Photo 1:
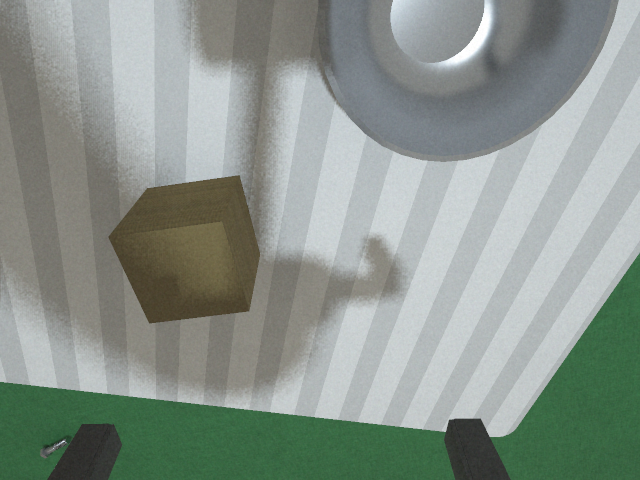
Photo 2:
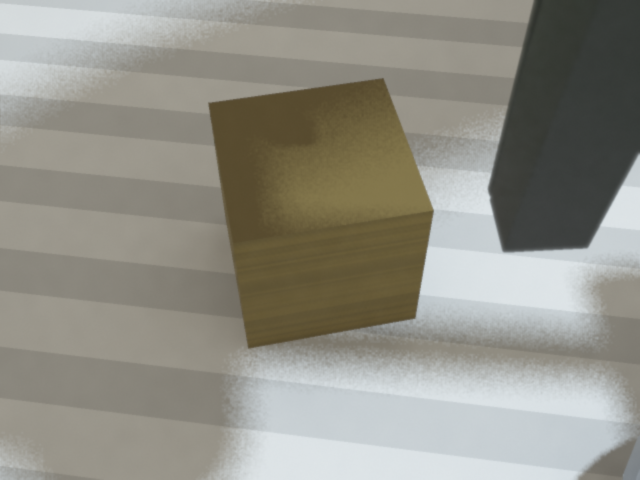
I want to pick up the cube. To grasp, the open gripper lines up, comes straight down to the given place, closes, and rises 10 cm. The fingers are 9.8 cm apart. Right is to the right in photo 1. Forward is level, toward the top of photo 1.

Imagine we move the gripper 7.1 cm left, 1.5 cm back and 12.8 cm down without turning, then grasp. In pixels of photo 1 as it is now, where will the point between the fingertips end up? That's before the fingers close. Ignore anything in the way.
[173, 246]

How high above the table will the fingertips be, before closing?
3.8 cm

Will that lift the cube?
Yes

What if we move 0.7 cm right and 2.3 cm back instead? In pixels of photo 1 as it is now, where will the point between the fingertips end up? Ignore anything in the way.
[307, 474]

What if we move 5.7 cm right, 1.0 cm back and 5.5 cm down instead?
[425, 325]

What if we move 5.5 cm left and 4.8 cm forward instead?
[43, 311]

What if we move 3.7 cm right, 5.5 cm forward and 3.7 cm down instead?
[402, 210]

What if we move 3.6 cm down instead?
[288, 343]

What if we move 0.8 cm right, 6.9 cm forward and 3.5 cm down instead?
[308, 170]

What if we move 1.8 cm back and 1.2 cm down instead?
[287, 432]

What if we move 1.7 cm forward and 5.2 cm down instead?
[289, 280]
